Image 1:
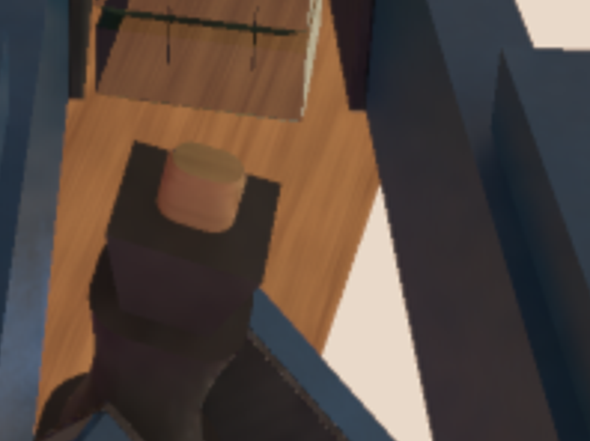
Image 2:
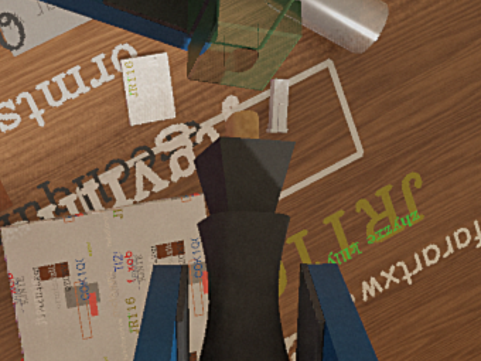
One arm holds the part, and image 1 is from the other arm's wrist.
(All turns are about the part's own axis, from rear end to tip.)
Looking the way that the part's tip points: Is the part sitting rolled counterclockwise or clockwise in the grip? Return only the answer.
Clockwise
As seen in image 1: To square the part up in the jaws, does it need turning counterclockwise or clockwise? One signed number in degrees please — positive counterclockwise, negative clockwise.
-18
